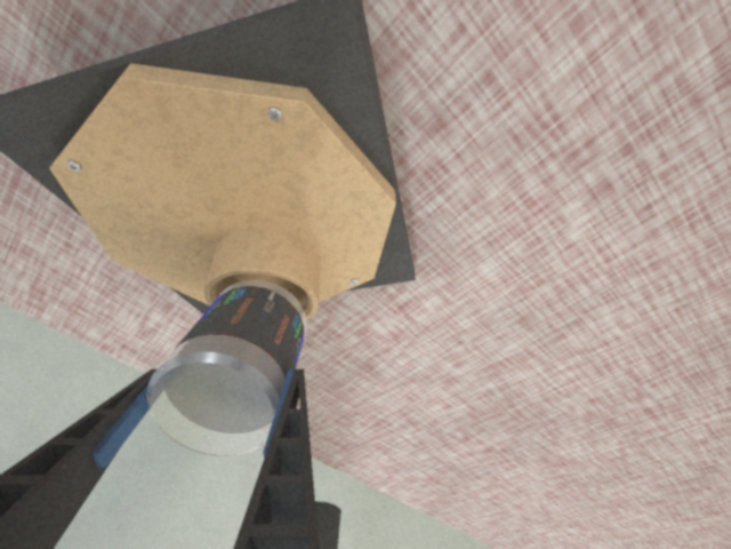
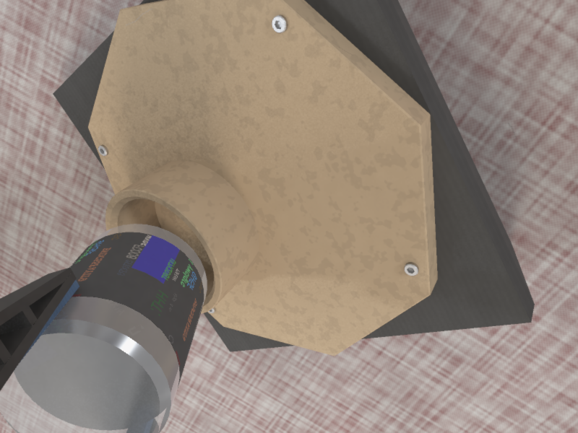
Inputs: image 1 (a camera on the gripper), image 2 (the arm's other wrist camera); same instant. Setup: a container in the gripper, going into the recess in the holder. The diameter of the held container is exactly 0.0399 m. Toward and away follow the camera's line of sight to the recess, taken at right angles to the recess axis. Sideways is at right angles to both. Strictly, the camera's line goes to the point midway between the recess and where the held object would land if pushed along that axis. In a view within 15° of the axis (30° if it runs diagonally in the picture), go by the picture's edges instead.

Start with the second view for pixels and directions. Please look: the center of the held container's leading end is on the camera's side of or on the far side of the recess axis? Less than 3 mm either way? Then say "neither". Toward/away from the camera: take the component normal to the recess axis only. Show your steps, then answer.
The second view: leading end at [145, 278], recess at [160, 256]
The first view: leading end at [261, 320], recess at [262, 302]
Let g be the gap along the axis, d the offset away from the second view's camera, and s the offset downward in the second view
s ≈ 2.6 mm
In the second view it looks 7.9 mm out along the axis: 0.85 g + 0.53 d = 7.9
In the first view it looks 0.7 mm across the axis (right is positive): 0.69 d + 0.73 s = 0.7
Solving: g = 10.4 mm, d = -1.7 mm
Final answer: neither
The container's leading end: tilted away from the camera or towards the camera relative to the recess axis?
away
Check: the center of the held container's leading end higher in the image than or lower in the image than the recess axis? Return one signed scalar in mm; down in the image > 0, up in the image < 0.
2.6
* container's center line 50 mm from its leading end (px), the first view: [216, 403]
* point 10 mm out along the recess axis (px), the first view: [259, 322]
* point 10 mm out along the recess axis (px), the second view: [139, 272]
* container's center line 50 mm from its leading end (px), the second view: [83, 389]
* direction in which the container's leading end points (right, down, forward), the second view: [0.00, -0.39, 0.92]
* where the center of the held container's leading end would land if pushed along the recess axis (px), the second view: [167, 260]
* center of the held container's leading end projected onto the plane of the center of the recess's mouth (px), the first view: [264, 299]
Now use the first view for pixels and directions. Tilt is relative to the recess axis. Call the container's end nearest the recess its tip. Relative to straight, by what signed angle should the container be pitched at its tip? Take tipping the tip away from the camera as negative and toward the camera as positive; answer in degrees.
+29°
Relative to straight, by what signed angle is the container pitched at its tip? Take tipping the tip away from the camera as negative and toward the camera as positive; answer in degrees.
-29°
